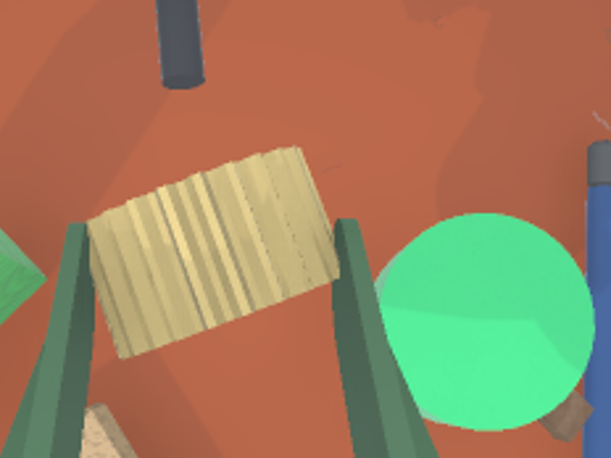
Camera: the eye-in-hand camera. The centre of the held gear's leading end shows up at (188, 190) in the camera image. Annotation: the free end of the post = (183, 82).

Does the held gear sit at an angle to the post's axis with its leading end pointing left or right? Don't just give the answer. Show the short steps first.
Leading end at (188, 190)
10 mm back along its center line: (215, 262)
If it were straight, that would be at (195, 265)
The difference has a component of 20.4 px right
At about 7.74 px/mm, that's 20.4 / 7.74 = 2.6 mm
Its rear end leans asin(2.6 / 10) = 15° that way, so its leading end points left
Answer: left

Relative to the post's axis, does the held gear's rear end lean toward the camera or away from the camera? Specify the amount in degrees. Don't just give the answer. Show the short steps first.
If it were straight, the held gear would be seen about 75° from end-on
It's seen about 84° from end-on
Its rear end leans 84 - 75 = 9° away from the camera, so its leading end points toward the camera
Answer: away, 9 deg

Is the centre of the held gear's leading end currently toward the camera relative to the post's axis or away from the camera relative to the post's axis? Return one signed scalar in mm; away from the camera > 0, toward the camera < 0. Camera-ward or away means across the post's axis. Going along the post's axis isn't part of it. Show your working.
Leading end at (188, 190), post at (183, 82)
Gap along the axis ≈ 15.1 mm
Pushed straight on, it lands at (179, 83)
Its miss has a component of 0.5 px away from the camera
Scale that way ≈ 2.56 px/mm
Offset = 0.5 / 2.56 = 0.2 mm
Answer: 0.2

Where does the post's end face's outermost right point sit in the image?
(205, 80)

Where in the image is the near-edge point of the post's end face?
(182, 74)

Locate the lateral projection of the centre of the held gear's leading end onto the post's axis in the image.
(192, 189)
